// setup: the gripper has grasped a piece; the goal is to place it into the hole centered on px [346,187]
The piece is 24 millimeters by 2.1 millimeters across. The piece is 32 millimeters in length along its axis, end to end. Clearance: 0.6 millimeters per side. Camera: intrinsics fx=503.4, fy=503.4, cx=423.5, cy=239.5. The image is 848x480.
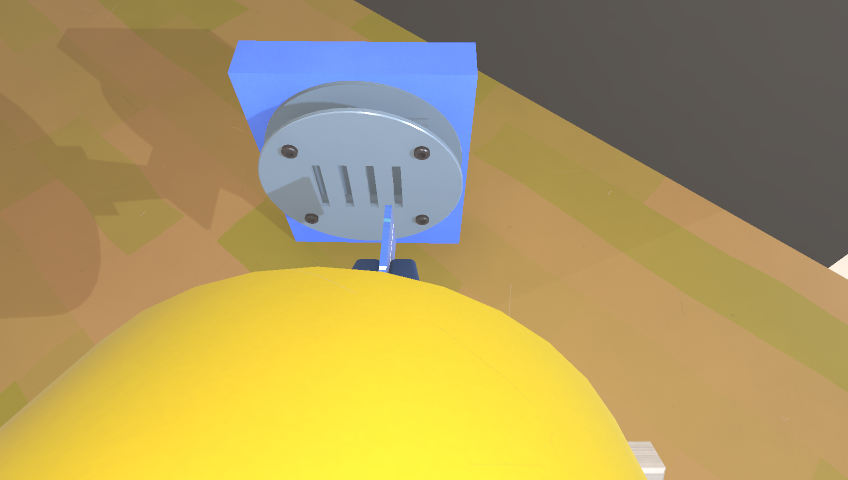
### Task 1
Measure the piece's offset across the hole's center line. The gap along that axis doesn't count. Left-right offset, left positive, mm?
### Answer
-16.8 mm

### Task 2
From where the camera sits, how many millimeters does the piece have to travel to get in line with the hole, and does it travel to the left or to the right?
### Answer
16.8 mm, to the left

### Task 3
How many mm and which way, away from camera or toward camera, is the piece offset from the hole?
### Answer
17.3 mm toward the camera.

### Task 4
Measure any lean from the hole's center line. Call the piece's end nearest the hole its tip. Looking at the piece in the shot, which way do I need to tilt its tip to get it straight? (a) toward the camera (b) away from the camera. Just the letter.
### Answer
b

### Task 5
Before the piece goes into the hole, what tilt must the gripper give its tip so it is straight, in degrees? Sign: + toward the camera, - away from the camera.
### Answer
-3.2°

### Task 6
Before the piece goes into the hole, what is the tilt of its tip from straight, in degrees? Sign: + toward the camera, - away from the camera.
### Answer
+3.2°
